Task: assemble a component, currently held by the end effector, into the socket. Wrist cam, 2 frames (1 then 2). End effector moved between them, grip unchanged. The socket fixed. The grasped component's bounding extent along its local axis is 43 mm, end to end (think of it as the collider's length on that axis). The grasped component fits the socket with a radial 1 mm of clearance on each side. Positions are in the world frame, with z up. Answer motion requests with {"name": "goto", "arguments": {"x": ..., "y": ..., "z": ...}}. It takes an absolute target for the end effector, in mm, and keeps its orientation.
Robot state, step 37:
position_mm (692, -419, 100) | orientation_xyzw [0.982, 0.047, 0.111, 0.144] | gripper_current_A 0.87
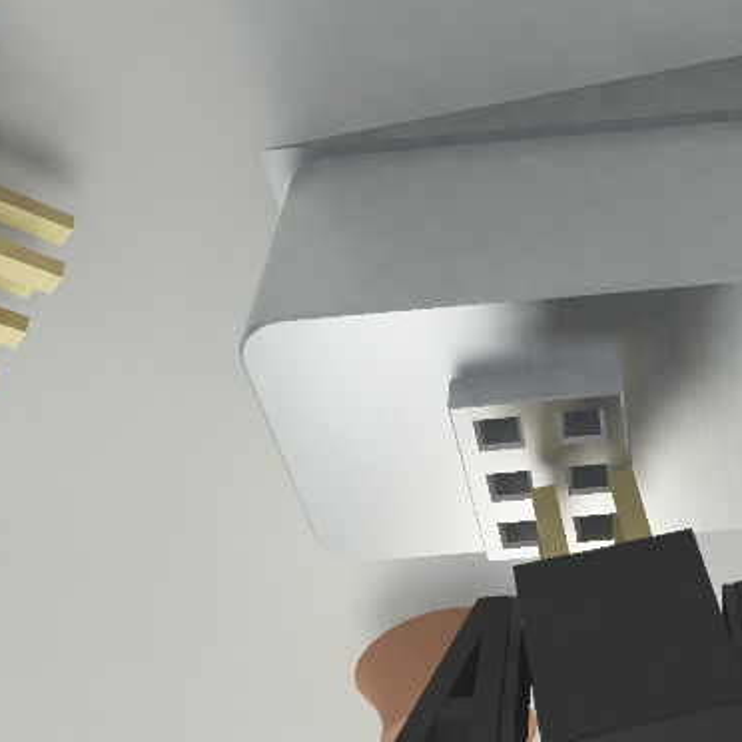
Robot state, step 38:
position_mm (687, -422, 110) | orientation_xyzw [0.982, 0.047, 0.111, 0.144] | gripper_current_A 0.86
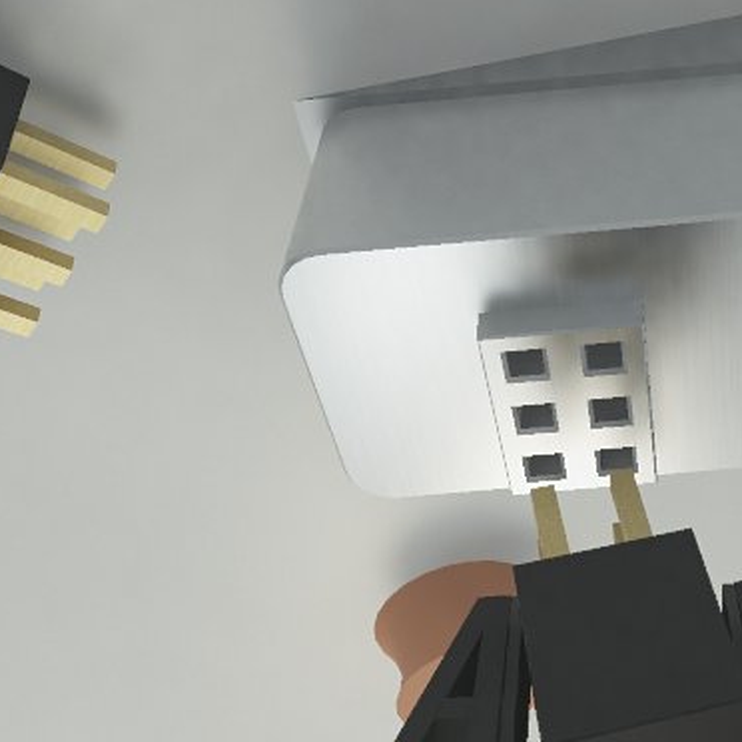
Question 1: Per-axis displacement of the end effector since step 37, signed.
(-5, -3, 10)
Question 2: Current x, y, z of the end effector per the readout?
(687, -422, 110)
